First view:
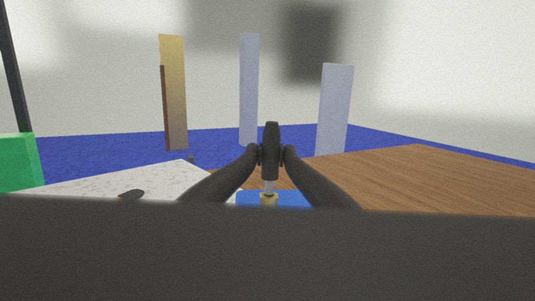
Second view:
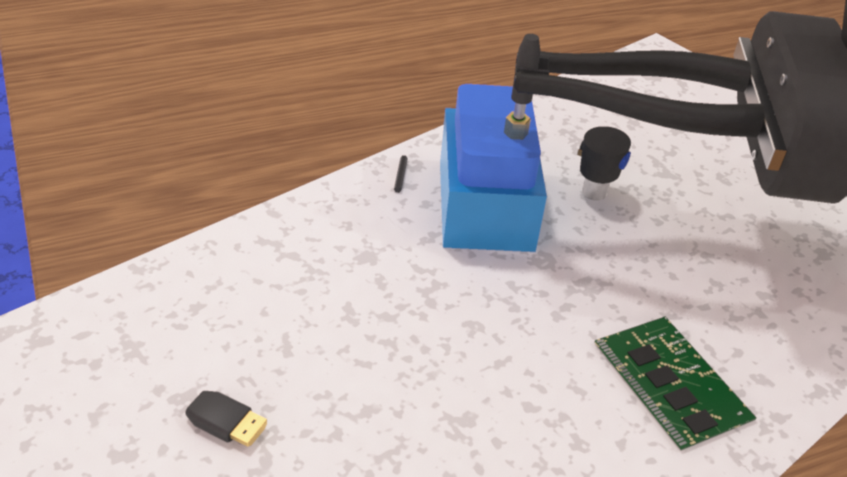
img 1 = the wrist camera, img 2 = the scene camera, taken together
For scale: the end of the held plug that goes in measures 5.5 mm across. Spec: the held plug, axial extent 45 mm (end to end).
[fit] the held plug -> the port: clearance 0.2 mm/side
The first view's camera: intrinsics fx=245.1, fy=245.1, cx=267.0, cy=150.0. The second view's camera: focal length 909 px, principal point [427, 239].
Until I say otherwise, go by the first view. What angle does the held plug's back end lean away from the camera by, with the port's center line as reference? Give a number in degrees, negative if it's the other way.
0

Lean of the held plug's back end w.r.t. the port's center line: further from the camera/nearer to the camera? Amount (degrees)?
0°
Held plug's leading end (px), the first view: [269, 194]
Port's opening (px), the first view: [268, 194]
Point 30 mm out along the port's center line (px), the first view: [271, 147]
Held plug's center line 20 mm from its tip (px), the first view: [270, 163]
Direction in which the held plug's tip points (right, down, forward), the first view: [-0.04, 0.96, 0.26]
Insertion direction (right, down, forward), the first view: [-0.04, 0.96, 0.26]
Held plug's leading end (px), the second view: [518, 117]
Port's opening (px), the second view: [518, 117]
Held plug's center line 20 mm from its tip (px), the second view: [524, 82]
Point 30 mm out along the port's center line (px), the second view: [527, 65]
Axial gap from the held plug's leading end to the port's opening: 0.2 mm
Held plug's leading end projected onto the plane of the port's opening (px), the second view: [518, 117]
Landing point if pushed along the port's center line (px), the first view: [268, 194]
